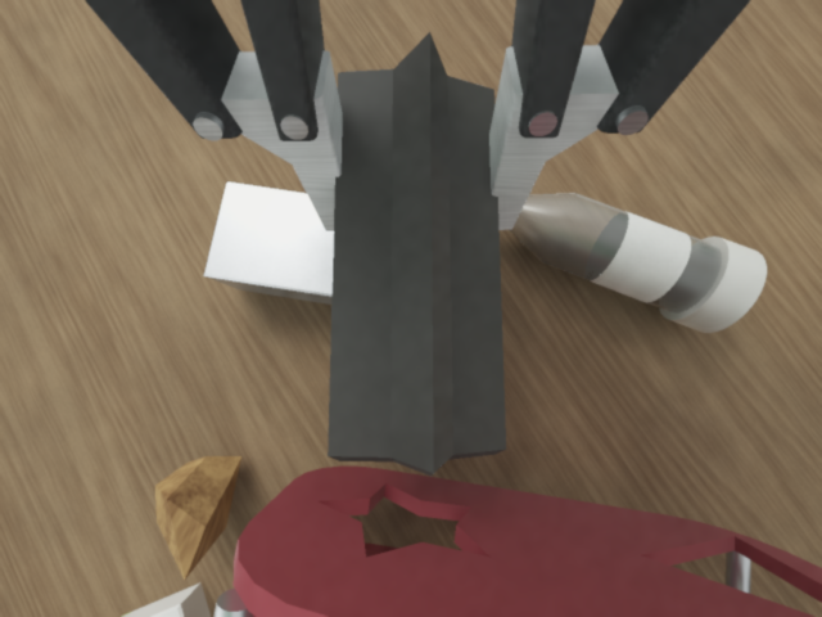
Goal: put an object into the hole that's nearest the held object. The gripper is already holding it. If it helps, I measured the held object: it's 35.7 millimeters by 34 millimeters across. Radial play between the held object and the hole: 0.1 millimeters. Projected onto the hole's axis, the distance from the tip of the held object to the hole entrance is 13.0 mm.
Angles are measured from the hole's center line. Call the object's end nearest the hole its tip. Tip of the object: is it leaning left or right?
Right.

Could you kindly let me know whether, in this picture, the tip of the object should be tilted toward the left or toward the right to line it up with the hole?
The tip should be tilted toward the left.

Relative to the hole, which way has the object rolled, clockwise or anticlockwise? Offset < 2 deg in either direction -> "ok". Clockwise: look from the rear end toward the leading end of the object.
Anticlockwise

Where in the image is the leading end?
(415, 451)

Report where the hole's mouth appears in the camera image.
(406, 516)

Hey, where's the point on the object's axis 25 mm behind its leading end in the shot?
(415, 333)

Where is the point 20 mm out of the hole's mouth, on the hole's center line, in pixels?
(420, 417)

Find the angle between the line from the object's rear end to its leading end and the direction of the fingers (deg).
70

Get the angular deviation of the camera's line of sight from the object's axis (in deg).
76

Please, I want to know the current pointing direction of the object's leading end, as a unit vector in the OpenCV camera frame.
[0.00, 0.99, -0.13]

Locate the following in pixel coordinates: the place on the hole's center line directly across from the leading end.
(415, 451)

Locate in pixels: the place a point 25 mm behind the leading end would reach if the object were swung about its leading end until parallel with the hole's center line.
(431, 334)

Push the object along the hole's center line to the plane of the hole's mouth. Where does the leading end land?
(406, 516)
